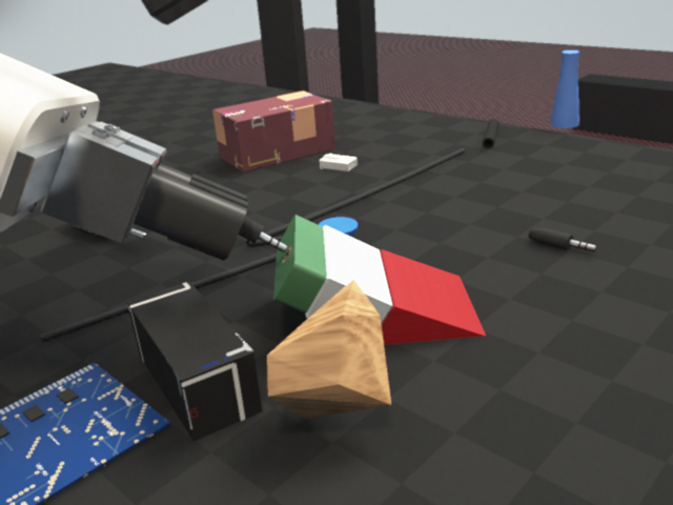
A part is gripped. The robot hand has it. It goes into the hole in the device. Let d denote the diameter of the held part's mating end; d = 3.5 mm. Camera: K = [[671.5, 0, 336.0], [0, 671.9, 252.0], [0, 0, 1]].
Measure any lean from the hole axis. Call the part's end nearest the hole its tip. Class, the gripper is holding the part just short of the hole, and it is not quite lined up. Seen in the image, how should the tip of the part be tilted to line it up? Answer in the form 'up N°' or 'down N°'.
up 5°
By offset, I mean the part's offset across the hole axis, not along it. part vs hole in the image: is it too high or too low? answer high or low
high
